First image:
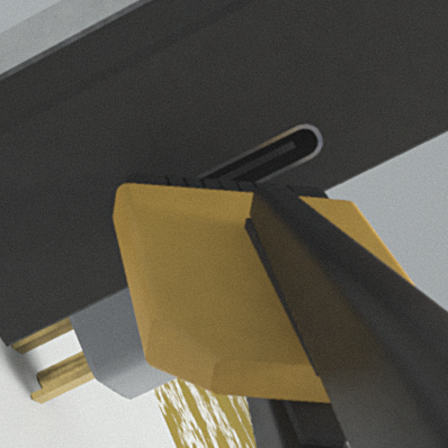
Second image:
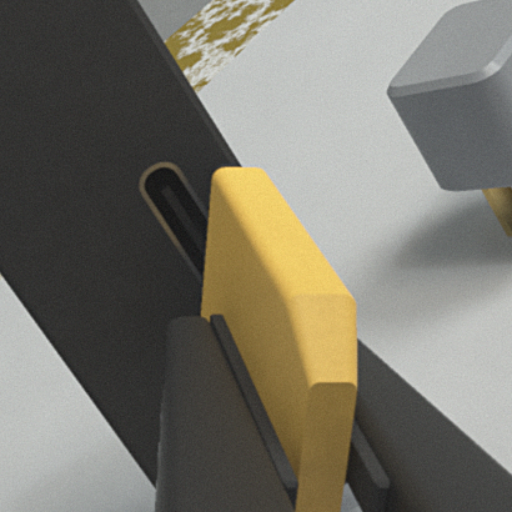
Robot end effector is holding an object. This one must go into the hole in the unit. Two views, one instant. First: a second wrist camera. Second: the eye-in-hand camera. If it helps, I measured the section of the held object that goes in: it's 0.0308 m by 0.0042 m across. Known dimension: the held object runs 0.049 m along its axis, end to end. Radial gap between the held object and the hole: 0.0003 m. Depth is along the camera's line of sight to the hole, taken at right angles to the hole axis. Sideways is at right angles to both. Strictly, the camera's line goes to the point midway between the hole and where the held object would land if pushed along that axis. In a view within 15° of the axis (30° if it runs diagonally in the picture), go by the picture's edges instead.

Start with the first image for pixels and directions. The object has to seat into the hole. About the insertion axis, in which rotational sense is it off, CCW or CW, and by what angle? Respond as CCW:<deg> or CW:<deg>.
CW:34
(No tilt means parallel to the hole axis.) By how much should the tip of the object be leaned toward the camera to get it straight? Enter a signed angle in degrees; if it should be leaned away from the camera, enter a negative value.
4°
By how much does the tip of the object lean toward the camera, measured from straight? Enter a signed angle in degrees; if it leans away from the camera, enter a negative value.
-4°
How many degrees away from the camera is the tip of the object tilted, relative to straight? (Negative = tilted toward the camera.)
4°
